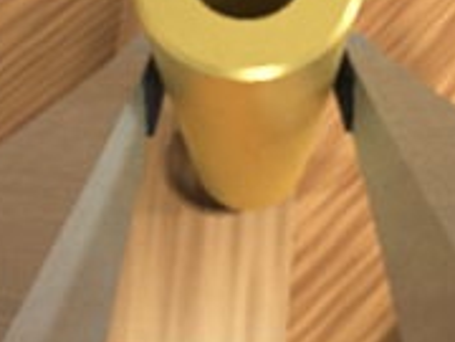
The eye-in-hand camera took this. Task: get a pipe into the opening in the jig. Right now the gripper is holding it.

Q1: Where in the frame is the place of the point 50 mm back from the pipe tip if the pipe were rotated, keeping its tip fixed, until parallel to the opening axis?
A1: [282, 133]
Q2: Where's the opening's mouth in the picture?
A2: [218, 158]
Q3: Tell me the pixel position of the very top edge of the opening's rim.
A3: [219, 106]
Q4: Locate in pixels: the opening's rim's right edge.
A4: [270, 158]
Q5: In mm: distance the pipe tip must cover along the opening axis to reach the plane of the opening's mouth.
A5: Can't tell exactly from nearly end-on: roughly 0 to 14 mm. A look from the side would settle it.
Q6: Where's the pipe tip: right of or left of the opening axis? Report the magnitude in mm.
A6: Right, 8.4 mm
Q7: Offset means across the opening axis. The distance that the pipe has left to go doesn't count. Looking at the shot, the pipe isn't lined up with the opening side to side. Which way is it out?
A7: Right
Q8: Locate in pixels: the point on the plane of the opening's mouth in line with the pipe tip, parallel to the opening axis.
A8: [245, 161]
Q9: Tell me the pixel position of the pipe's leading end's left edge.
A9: [195, 158]
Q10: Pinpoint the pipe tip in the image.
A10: [250, 157]
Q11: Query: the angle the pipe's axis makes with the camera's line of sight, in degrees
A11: 12.3 deg
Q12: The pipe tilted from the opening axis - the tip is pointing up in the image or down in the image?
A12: Down
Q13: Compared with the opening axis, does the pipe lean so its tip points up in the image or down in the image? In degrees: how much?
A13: Down, 5.8 deg
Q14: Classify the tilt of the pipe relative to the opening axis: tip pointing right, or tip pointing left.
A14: Right
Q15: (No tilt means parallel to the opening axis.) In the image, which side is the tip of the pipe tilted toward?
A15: Right
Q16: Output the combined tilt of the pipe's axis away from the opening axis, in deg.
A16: 10.4 deg
